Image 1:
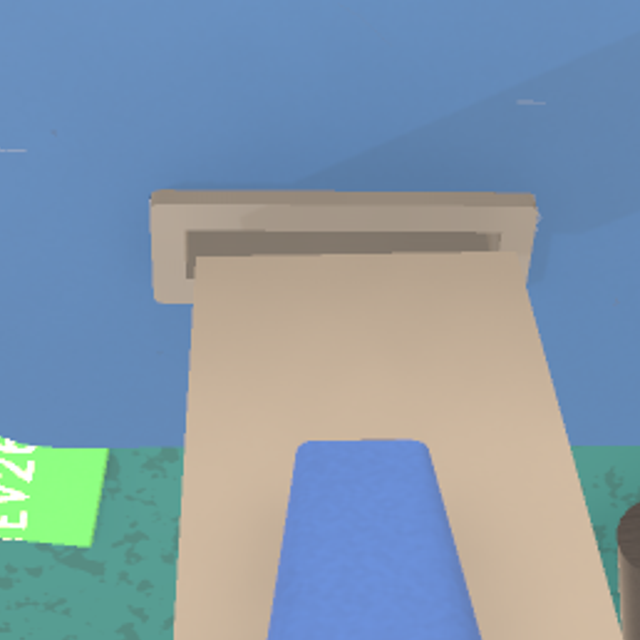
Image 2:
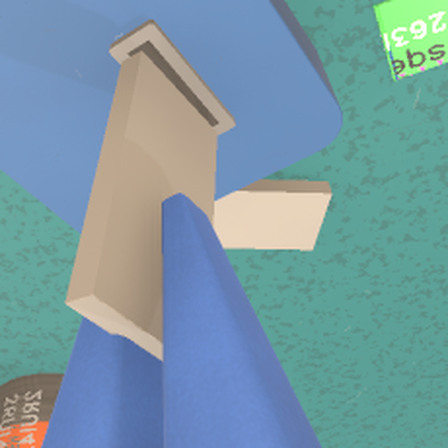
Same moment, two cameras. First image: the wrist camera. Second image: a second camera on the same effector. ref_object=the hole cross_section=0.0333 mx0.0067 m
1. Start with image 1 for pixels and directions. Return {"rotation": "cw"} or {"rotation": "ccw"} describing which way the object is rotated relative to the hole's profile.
{"rotation": "ccw"}
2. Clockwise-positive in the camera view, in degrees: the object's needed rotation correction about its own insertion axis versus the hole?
2°
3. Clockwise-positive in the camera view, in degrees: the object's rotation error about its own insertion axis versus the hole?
-2°
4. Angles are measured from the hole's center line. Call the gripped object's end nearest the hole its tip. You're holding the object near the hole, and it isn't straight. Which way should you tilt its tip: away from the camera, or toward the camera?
toward
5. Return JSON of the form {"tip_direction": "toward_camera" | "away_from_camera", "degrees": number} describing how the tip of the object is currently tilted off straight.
{"tip_direction": "away_from_camera", "degrees": 9}
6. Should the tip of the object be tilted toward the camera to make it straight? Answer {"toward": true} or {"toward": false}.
{"toward": true}
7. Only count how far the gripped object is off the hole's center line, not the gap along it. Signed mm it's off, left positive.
-1.2 mm
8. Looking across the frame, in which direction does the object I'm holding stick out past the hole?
To the right.
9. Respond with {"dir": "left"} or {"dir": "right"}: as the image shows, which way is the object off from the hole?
{"dir": "right"}
